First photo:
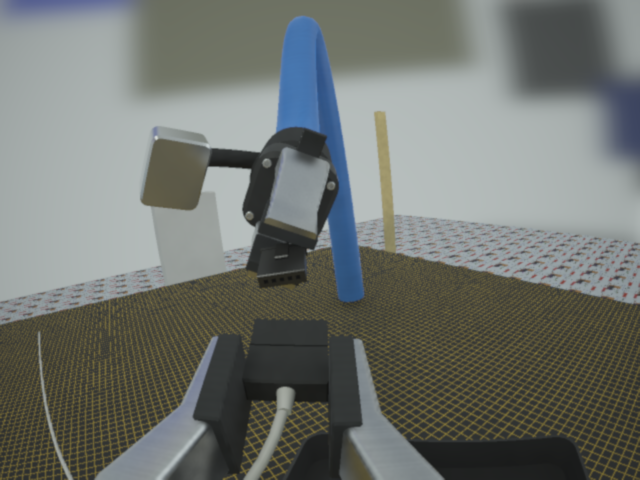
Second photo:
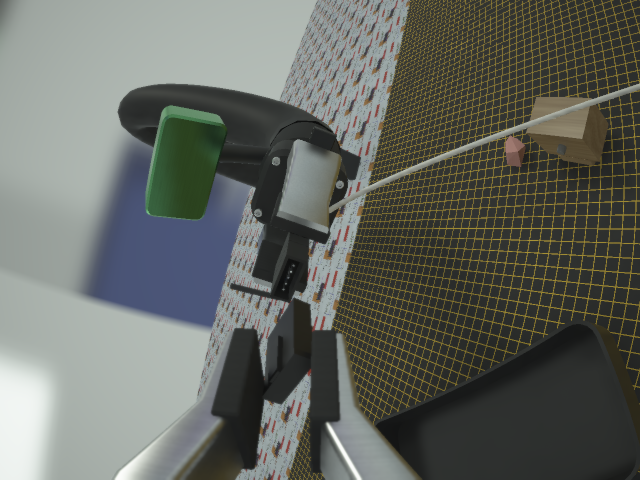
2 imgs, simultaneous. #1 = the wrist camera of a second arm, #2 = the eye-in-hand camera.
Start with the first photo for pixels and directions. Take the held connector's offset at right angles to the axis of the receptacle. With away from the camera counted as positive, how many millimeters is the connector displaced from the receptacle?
1.4 mm
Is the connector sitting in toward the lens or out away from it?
out
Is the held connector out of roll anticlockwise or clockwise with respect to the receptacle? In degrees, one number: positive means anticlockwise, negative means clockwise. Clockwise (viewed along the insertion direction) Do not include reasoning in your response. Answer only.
-8
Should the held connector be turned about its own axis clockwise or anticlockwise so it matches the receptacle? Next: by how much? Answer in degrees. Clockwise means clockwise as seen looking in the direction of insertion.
Anticlockwise, 8°
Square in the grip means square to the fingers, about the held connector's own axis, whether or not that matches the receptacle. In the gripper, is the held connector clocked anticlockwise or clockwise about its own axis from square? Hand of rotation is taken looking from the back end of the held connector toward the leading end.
Clockwise
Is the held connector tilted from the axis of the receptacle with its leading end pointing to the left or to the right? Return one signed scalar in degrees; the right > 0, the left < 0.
3
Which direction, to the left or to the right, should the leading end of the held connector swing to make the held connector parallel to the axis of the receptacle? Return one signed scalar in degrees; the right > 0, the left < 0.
-3
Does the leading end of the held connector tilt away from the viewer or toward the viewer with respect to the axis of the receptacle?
Toward
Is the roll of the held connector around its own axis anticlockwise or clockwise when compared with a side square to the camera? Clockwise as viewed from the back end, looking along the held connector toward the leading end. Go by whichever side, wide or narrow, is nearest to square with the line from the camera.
Clockwise
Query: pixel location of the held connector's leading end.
[281, 279]
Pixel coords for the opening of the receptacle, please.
[291, 330]
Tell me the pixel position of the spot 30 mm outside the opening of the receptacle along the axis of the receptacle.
[297, 277]
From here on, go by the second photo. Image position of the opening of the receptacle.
[288, 280]
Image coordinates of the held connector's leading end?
[288, 321]
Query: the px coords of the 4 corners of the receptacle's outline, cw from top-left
[288, 258], [303, 263], [287, 300], [273, 295]
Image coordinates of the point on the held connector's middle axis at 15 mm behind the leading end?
[287, 356]
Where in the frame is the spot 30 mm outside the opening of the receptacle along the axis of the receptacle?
[280, 334]
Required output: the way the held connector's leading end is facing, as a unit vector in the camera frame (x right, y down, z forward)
[-0.06, -0.44, 0.89]
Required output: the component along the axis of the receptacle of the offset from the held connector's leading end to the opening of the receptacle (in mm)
29.3 mm
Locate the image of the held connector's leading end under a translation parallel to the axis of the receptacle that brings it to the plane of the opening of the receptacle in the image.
[294, 268]
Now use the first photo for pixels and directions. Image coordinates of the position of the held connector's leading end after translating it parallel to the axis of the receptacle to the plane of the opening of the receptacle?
[273, 331]
